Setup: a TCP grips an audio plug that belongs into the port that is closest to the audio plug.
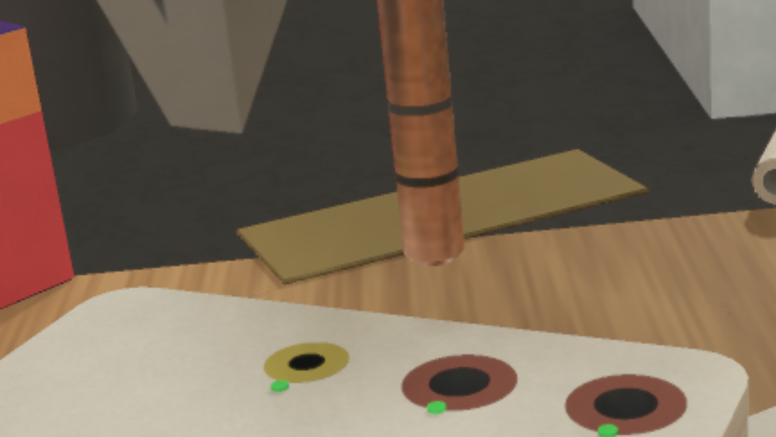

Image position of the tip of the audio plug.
[434, 257]

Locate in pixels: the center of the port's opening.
[459, 382]

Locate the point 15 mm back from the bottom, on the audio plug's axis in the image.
[421, 120]

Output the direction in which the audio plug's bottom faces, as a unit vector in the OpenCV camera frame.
[0.07, 0.92, 0.39]

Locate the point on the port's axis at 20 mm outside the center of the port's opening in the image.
[444, 211]

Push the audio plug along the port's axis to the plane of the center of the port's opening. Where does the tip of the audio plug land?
[447, 389]

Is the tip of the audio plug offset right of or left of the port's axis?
Left

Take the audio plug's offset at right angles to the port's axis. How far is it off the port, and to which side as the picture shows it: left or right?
1 mm to the left

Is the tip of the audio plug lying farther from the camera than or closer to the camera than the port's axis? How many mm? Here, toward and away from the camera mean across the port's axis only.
1 mm closer

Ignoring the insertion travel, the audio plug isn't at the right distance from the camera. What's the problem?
It's too close to the camera.
